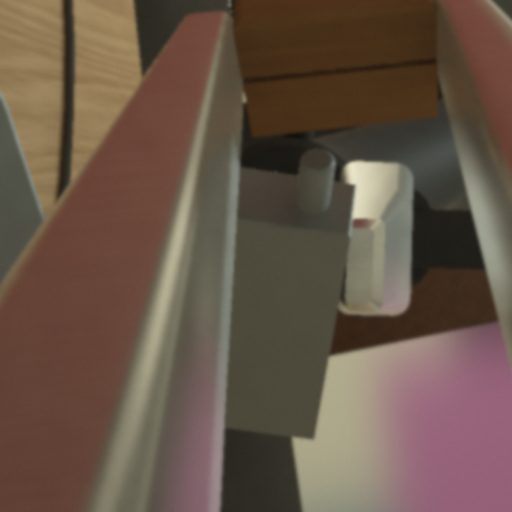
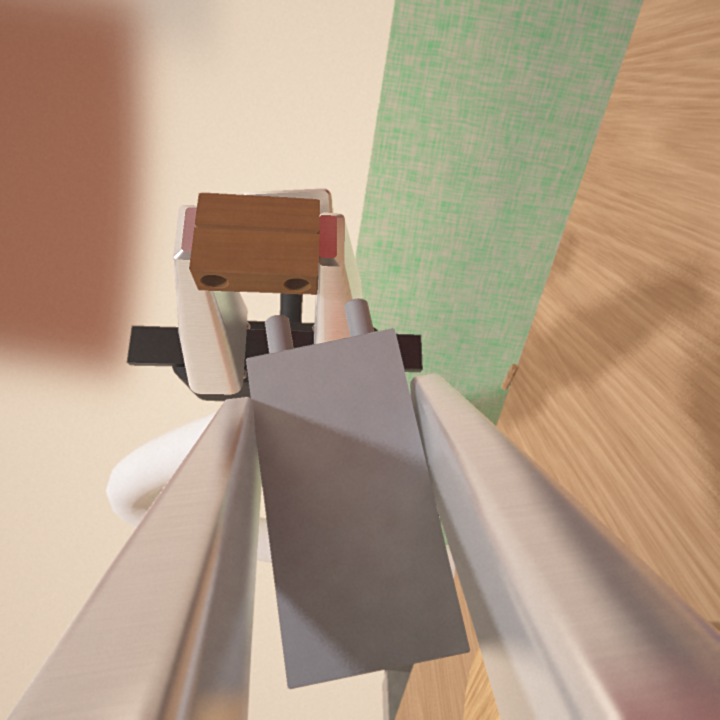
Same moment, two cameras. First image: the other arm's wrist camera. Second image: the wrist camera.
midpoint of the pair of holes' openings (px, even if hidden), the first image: (343, 107)
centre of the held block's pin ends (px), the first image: (259, 150)
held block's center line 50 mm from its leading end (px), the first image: (245, 322)
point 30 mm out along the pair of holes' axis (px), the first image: (354, 219)
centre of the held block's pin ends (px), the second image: (316, 310)
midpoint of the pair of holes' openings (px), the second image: (256, 283)
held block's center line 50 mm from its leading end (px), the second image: (352, 510)
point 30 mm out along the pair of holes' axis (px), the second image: (248, 397)
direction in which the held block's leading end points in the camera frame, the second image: [-0.19, -0.93, 0.32]
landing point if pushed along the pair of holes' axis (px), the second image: (316, 290)
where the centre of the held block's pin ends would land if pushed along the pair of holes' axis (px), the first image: (254, 125)
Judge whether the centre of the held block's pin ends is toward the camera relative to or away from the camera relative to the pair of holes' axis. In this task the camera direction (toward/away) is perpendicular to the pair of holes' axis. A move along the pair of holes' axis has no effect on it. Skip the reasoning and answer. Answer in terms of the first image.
toward
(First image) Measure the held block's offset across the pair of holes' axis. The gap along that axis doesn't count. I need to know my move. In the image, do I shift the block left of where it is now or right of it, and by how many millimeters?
Right of it, 15.4 mm
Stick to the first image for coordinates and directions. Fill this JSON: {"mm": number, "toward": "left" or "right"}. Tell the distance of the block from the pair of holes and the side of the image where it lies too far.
{"mm": 15.4, "toward": "left"}
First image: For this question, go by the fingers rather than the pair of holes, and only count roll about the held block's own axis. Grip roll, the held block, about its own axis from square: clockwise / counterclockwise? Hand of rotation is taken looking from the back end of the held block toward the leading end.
counterclockwise
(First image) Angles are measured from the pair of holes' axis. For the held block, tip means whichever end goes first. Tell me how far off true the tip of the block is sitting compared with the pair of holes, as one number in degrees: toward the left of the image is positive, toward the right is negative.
-10°
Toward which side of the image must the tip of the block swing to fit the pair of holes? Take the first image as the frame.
Left
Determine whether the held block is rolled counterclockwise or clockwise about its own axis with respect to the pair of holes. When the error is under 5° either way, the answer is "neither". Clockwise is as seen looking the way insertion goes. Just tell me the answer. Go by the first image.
counterclockwise
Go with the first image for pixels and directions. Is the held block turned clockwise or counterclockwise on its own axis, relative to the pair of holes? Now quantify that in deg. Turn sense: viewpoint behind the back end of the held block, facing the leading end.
counterclockwise, 10°
